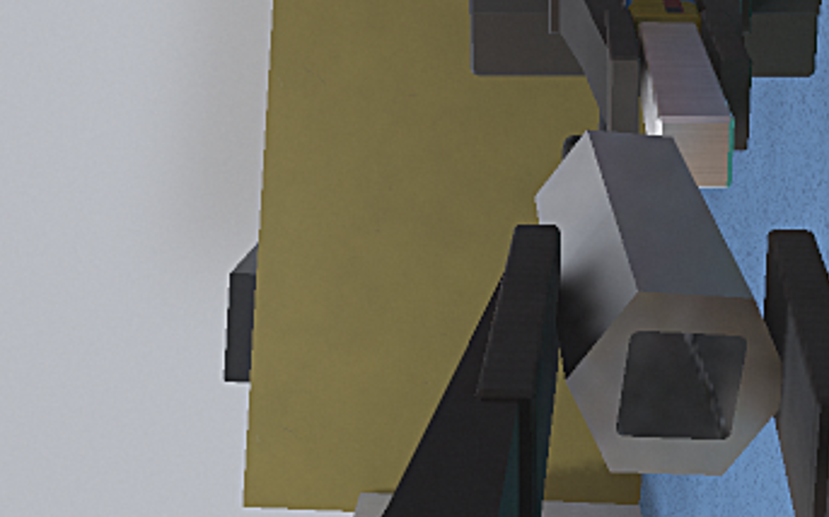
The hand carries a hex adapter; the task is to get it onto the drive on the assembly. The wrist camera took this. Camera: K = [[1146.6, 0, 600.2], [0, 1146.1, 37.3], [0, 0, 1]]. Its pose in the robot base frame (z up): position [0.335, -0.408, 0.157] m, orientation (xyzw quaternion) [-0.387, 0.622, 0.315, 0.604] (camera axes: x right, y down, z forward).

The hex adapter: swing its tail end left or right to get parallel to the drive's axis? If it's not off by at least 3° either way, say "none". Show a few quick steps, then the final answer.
Leading end at (619, 201)
30 mm back along its center line: (652, 299)
If it were straight, that would be at (628, 297)
The difference has a component of 23.2 px right
At about 7.96 px/mm, that's 23.2 / 7.96 = 2.9 mm
Its tail end leans asin(2.9 / 30) = 6° that way, so its leading end points left
Answer: Left
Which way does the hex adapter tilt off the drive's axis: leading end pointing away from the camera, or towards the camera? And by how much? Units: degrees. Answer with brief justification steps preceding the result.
Leading end at (619, 201)
30 mm back along its center line: (652, 299)
If it were straight, that would be at (628, 297)
The difference has a component of 6.6 px away from the camera
At about 7.2 px/mm, that's 6.6 / 7.2 = 0.9 mm
Its tail end leans asin(0.9 / 30) = 2° that way, so its leading end points towards the camera
Answer: 2° towards
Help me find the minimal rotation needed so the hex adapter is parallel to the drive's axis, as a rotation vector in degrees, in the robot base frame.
[-4, 4, 0]
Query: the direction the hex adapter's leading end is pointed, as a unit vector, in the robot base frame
[0.72, 0.69, 0.07]
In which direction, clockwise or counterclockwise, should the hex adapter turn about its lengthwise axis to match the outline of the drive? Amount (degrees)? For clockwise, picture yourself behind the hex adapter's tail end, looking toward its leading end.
7° counterclockwise
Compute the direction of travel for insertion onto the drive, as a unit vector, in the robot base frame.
[0.72, 0.70, -0.03]
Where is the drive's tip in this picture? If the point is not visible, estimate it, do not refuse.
(694, 154)
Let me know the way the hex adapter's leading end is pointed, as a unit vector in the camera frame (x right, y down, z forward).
[-0.12, -0.27, 0.95]
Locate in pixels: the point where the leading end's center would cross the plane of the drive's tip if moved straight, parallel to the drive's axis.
(616, 165)
